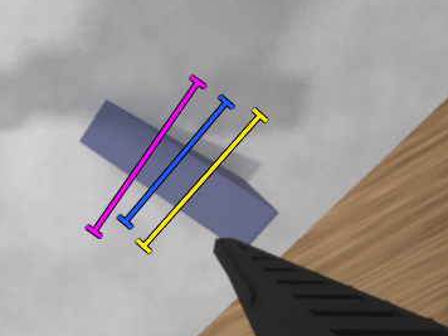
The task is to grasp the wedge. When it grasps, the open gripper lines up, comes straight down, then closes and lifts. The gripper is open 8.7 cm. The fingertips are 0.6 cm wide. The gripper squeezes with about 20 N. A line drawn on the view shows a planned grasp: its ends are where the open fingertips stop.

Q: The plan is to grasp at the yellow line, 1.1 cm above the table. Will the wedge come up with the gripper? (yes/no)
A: yes
